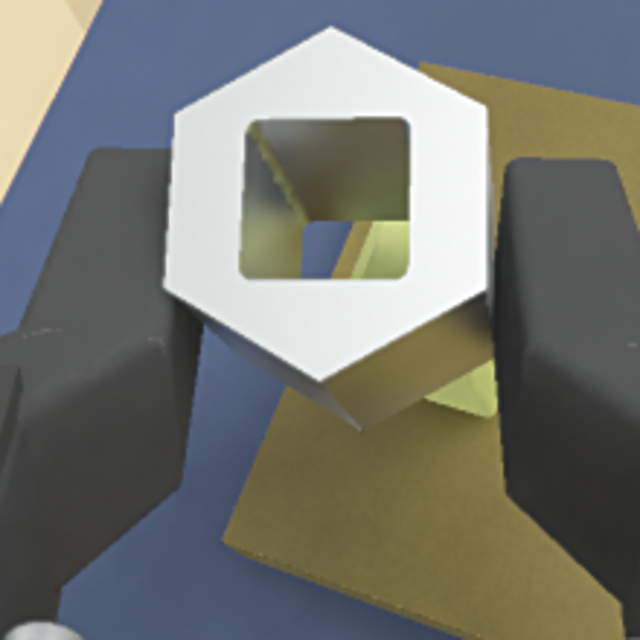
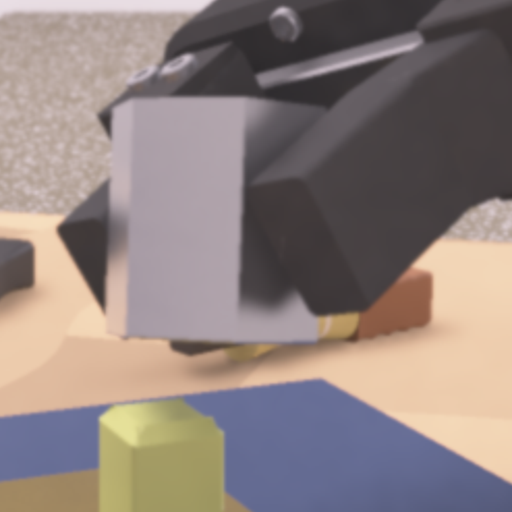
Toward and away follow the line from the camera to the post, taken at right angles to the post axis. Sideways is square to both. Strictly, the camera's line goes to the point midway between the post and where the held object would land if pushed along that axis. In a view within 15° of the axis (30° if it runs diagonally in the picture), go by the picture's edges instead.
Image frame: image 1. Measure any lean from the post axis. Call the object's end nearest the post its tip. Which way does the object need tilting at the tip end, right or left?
Right
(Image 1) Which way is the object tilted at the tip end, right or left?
Left
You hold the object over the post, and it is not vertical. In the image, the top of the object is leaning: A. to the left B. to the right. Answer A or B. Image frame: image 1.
B
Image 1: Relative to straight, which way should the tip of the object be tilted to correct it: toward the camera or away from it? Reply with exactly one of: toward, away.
toward
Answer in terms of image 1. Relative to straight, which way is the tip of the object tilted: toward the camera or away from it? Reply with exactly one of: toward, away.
away
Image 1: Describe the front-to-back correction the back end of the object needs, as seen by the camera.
Leaning away from the camera
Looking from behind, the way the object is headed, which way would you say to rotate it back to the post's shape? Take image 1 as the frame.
Clockwise.
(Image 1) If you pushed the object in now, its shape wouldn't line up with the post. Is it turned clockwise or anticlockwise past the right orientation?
It's turned anticlockwise past it.
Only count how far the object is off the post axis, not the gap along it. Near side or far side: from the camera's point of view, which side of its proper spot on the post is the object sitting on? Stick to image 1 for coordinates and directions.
Near side
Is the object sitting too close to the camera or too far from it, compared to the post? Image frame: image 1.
Too close
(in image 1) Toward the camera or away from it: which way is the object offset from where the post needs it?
Toward
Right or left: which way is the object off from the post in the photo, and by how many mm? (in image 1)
Left, 5 mm
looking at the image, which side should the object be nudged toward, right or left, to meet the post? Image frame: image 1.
right
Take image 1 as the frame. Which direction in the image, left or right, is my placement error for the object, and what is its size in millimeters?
Left, 5 mm
